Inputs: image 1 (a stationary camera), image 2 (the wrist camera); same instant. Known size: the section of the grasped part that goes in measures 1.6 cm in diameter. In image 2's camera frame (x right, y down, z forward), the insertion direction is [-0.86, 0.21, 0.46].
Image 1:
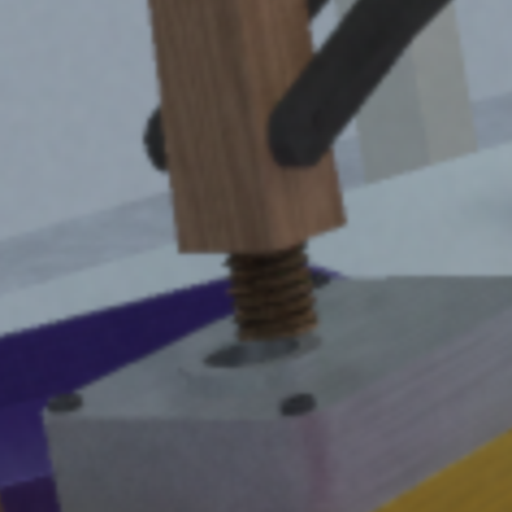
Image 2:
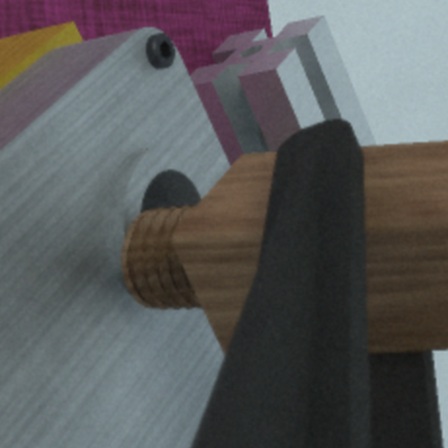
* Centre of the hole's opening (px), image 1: (251, 353)
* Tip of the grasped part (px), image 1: (277, 332)
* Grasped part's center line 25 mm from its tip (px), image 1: (256, 194)
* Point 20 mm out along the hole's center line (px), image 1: (231, 243)
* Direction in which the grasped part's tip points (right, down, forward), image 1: [0.13, 0.98, 0.16]
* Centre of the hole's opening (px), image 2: (174, 222)
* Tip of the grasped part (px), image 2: (152, 258)
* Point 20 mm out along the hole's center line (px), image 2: (274, 209)
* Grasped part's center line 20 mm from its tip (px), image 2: (253, 252)
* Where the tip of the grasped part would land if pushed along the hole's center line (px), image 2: (147, 259)
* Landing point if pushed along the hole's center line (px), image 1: (278, 337)

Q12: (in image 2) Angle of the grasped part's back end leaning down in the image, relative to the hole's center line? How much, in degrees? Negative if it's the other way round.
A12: 2

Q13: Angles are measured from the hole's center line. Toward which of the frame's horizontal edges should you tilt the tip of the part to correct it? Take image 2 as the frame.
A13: Toward the bottom edge

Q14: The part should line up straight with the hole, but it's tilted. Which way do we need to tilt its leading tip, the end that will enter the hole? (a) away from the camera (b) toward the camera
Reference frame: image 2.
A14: b

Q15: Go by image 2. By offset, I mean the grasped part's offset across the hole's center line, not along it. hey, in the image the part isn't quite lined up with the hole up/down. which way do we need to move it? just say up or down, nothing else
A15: up

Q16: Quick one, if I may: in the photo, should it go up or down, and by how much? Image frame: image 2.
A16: Up, 5.3 mm

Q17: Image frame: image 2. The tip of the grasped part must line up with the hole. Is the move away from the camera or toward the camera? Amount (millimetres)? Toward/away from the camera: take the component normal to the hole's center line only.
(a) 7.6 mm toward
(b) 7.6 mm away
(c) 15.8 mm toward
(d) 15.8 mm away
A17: b

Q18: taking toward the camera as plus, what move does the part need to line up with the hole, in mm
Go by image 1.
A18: +7.6 mm

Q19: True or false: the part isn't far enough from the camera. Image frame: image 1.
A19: False
